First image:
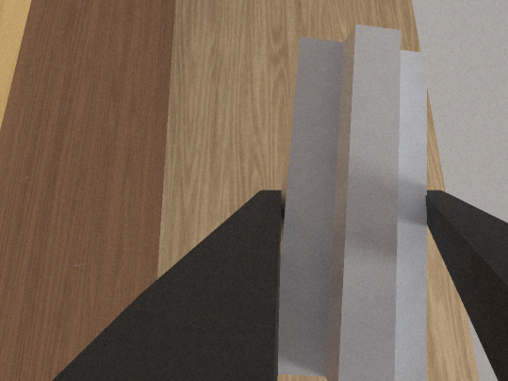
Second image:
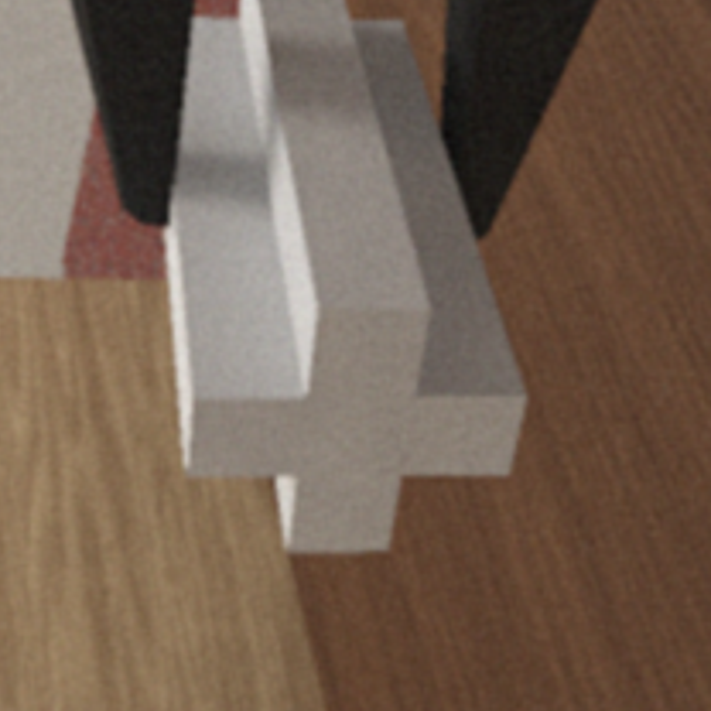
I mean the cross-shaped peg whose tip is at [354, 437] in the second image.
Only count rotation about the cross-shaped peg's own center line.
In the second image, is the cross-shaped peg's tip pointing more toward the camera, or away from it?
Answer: toward

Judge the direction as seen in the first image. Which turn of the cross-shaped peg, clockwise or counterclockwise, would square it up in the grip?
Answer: counterclockwise

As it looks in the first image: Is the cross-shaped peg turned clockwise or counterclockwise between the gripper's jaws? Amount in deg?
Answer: clockwise, 7.4 deg

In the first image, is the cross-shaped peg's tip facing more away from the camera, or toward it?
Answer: away

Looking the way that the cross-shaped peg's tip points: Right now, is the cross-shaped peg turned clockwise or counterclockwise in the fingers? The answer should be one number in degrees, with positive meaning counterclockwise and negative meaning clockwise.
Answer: -7.4

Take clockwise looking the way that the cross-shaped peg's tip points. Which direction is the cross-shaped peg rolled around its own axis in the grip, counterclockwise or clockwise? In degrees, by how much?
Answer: clockwise, 7.4 deg
